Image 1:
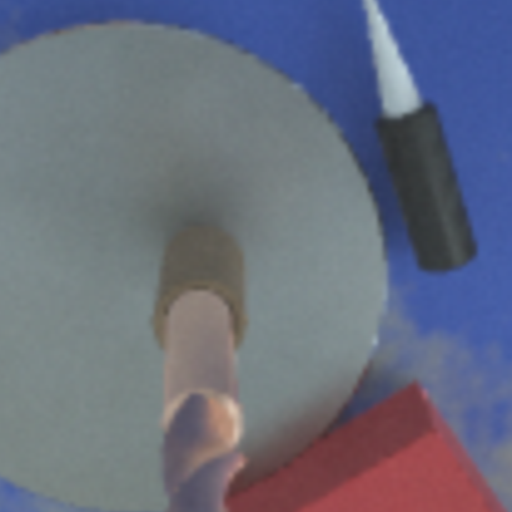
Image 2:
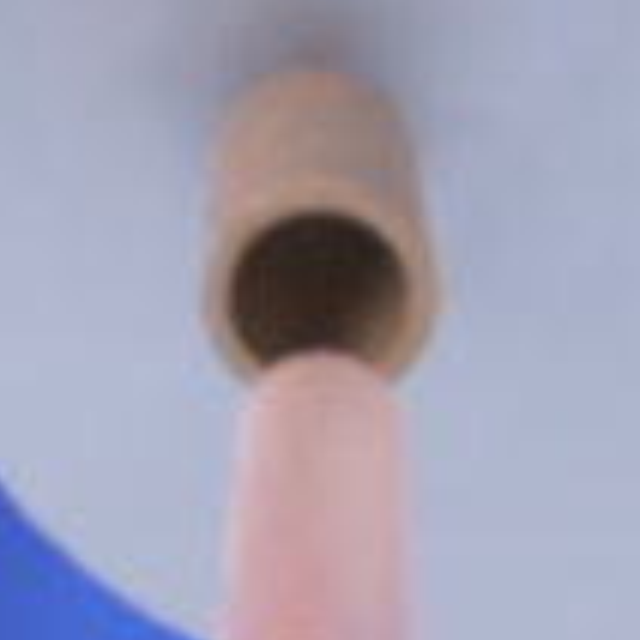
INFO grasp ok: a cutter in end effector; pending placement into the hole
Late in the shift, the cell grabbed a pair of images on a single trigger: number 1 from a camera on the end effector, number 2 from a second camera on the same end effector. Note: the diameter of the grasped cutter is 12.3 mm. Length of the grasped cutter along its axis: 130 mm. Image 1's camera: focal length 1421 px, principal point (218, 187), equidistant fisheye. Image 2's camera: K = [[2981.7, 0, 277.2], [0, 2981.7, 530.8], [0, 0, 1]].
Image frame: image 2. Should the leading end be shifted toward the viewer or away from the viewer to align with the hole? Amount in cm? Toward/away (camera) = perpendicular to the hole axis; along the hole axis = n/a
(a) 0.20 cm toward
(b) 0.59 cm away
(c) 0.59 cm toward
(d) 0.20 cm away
c
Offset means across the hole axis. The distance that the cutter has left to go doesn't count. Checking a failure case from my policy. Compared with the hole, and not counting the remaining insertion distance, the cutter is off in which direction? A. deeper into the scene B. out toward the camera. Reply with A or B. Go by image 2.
A
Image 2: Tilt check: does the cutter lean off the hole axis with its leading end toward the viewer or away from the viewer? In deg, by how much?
Toward, 1°
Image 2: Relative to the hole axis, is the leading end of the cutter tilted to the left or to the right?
Right
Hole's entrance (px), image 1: (199, 323)
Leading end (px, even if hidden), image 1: (199, 318)
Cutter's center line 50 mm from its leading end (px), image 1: (201, 408)
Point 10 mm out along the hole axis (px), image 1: (199, 339)
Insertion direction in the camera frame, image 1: [0.00, -0.22, 0.98]
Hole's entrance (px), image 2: (319, 299)
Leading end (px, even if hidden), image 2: (321, 424)
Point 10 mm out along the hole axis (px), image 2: (320, 335)
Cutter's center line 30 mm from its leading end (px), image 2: (315, 573)
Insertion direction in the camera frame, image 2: [0.00, -0.35, 0.93]
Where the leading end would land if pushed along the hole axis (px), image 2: (318, 367)
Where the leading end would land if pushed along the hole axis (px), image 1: (200, 296)
